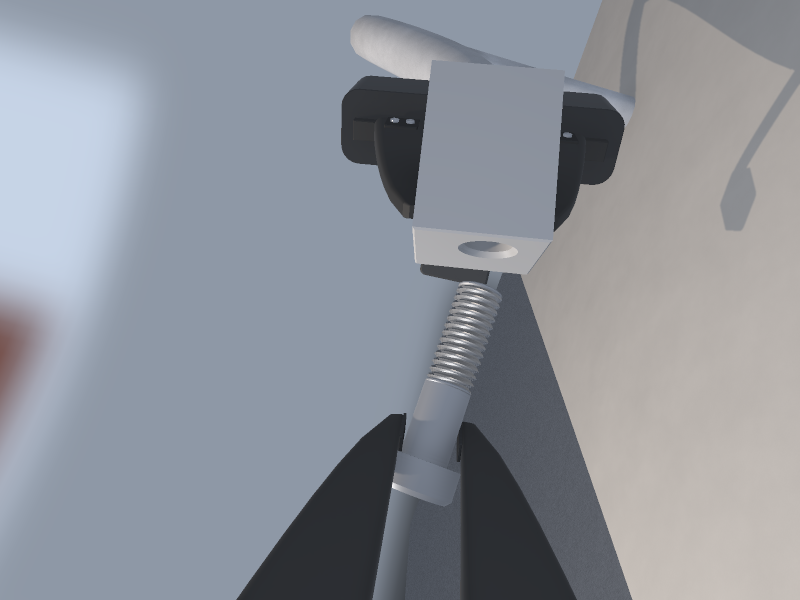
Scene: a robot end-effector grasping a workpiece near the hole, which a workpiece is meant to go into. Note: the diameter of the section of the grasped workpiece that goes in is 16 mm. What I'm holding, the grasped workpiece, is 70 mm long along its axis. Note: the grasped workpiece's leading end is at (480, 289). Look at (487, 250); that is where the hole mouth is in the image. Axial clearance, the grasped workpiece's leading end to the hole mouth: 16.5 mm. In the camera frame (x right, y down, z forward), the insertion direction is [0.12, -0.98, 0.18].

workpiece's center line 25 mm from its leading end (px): (457, 358)
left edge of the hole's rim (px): (463, 248)
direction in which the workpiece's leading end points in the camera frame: [0.34, -0.91, 0.24]
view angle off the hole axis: 74°
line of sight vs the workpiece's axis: 73°
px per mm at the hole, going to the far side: 0.8
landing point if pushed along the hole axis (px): (485, 243)
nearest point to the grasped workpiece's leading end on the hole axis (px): (483, 295)
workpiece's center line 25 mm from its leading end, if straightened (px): (474, 363)

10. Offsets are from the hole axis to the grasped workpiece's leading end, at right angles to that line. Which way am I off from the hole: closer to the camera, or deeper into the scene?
Closer to the camera.

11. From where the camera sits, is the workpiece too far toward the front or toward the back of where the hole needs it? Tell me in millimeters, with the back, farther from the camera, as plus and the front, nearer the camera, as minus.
-7.8 mm

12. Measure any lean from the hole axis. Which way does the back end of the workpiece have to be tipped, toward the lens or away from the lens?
Away from the lens

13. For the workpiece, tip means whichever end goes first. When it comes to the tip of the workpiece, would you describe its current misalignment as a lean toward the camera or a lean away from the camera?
Away

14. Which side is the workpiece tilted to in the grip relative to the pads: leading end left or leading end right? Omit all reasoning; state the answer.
right

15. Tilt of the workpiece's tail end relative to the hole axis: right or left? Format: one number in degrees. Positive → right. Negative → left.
-13

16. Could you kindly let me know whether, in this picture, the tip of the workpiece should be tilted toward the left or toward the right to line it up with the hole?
The tip should be tilted toward the left.
